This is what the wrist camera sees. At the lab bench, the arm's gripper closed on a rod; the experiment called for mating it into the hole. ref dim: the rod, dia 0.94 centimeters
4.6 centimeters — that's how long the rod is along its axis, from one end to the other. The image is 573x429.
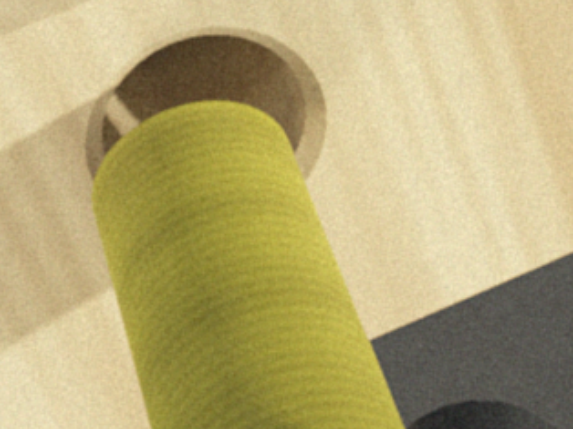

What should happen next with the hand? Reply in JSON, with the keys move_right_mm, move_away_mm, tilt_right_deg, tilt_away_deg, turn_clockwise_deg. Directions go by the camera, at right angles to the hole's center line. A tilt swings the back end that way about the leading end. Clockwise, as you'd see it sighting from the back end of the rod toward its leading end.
{"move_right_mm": 1.2, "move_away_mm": -0.8, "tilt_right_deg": -2, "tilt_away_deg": -11, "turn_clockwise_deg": 0}
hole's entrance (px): (208,134)
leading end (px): (193,180)
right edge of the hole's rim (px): (307,103)
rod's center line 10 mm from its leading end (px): (247,343)
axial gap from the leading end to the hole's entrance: 2 mm
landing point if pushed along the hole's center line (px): (186,155)
